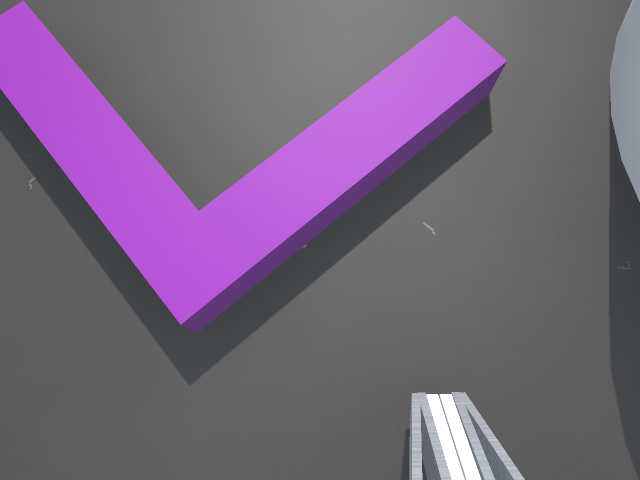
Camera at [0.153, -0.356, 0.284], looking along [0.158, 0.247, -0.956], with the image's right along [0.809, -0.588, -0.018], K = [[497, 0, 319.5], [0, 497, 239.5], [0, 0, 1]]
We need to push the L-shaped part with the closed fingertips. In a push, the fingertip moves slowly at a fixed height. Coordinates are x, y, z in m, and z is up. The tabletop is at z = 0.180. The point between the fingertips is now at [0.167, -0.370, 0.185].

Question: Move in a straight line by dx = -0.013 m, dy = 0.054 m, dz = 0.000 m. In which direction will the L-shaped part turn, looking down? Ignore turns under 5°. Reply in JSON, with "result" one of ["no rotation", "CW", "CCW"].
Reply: {"result": "CW"}
